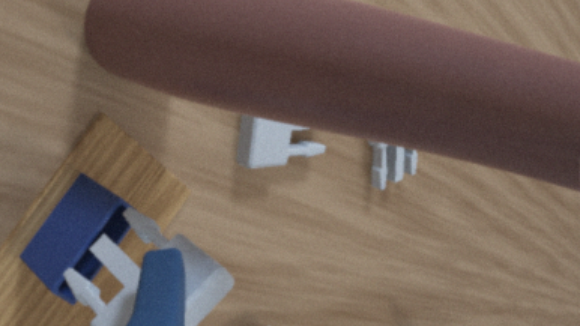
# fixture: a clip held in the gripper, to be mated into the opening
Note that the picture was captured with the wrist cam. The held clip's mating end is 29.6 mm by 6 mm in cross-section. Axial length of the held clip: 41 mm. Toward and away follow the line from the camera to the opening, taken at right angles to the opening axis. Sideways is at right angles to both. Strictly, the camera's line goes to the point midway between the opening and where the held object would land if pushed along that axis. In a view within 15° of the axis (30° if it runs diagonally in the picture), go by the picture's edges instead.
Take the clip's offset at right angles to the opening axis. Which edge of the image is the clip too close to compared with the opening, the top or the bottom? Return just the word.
top
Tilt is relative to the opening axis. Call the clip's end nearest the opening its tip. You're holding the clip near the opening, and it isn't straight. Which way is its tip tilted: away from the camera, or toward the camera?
toward
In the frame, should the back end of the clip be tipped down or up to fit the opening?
up
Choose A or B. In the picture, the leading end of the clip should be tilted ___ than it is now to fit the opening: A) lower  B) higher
A
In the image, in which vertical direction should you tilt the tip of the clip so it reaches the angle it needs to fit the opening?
Down
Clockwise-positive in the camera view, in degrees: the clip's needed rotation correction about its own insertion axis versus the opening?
-7°
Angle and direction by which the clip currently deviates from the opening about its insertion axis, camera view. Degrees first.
7° clockwise
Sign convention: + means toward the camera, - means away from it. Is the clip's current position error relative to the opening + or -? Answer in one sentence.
The error is +.
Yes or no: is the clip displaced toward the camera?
Yes
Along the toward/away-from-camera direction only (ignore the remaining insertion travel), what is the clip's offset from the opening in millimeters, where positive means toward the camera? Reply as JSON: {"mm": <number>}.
{"mm": 2.7}
